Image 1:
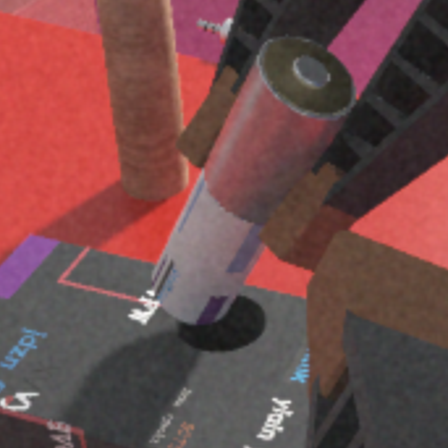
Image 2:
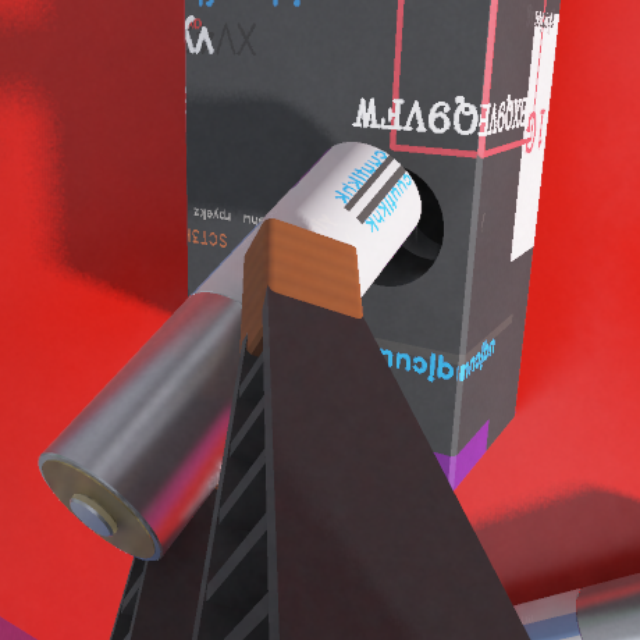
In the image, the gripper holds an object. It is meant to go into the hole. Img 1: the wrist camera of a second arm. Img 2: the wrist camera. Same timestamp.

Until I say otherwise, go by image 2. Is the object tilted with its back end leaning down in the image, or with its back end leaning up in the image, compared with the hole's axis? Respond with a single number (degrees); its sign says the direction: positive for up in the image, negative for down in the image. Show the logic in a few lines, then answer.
Tip at (369, 191)
50 mm back along its center line: (176, 417)
If it were straight, that would be at (171, 253)
The difference has a component of 161.7 px down in the image
At about 8.55 px/mm, that's 161.7 / 8.55 = 18.9 mm
Its back end leans asin(18.9 / 50) = 22° that way, so its tip points up in the image
=> -22
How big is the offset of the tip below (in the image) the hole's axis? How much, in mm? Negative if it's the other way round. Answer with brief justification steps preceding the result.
Tip at (369, 191), hole at (384, 226)
Gap along the axis ≈ 6.9 mm
Pushed straight in, it lands at (387, 185)
Its miss has a component of 37.3 px up in the image
Scale that way ≈ 6.08 px/mm
Offset = 37.3 / 6.08 = 6.1 mm
=> -6.1
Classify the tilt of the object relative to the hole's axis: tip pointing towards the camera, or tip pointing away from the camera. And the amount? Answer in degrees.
Towards, 17°
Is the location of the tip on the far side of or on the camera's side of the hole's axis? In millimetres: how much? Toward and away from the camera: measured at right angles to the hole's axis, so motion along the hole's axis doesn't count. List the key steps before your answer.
Image 2: tip at (369, 191), hole at (384, 226)
Image 1: tip at (190, 290), hole at (220, 321)
Let g be the gap along the axis, d the offset away from image 2's camera, and s the offset downward in image 2
s ≈ -6.1 mm
In image 2 it looks 0.2 mm out along the axis: 0.44 g + 0.9 d + 0.04 s = 0.2
In image 1 it looks 7.3 mm out along the axis: 0.77 g - 0.64 d - 0.02 s = 7.3
Solving: g = 6.9 mm, d = -2.9 mm
=> Camera's side, 2.9 mm
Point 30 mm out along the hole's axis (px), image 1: (211, 207)
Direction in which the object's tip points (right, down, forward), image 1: [-0.39, 0.43, 0.82]
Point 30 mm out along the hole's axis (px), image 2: (294, 263)
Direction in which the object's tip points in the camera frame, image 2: [0.54, -0.64, 0.55]
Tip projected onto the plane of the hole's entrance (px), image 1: (193, 314)
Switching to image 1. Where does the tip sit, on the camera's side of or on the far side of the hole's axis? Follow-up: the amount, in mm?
Far side, 3.2 mm
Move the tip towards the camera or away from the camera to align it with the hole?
Towards
